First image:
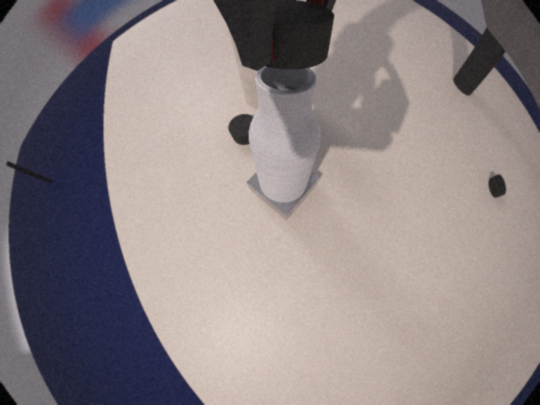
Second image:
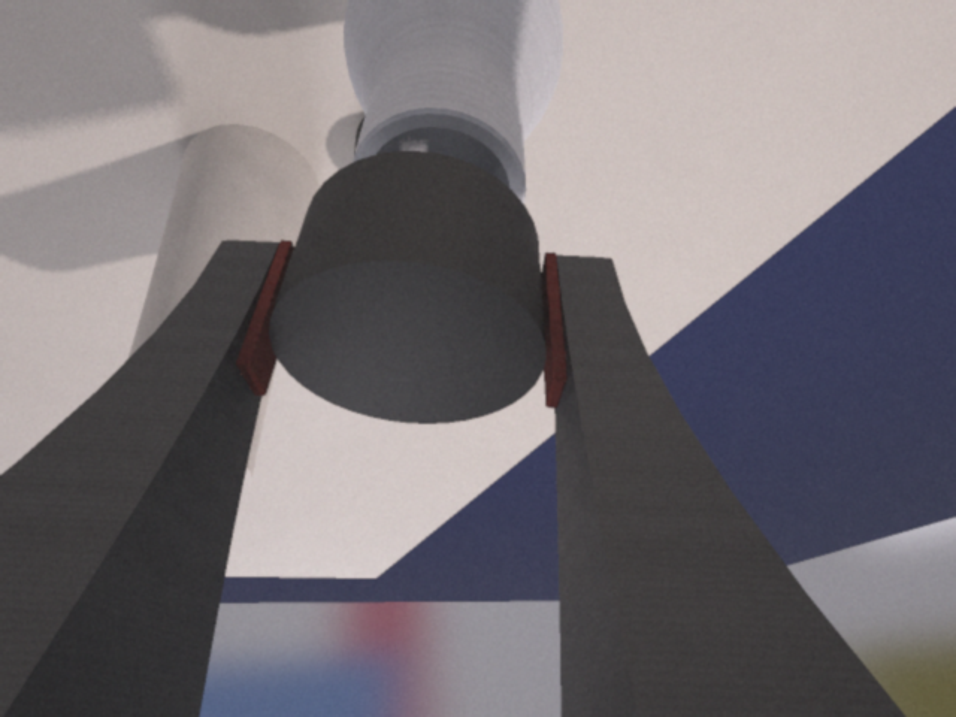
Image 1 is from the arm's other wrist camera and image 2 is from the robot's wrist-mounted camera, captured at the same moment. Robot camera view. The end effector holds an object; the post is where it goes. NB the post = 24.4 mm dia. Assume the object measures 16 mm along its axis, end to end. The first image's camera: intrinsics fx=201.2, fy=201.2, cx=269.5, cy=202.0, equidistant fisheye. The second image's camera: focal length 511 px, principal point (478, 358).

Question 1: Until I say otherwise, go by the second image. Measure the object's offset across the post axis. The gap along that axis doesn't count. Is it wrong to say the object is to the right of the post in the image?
Yes

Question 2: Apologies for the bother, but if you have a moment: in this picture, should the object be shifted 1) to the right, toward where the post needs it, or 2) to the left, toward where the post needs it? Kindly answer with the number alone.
1
